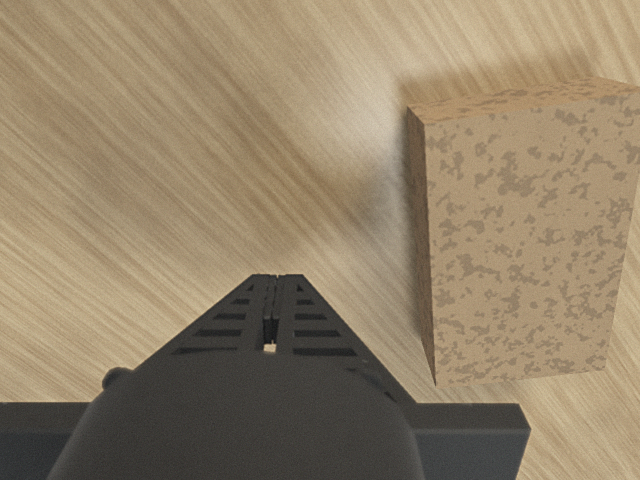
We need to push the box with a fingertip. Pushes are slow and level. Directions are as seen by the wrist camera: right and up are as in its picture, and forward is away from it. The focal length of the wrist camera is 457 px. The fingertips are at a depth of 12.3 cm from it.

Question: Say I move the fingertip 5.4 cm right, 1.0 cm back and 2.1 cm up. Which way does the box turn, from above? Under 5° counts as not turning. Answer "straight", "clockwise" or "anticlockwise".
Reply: clockwise
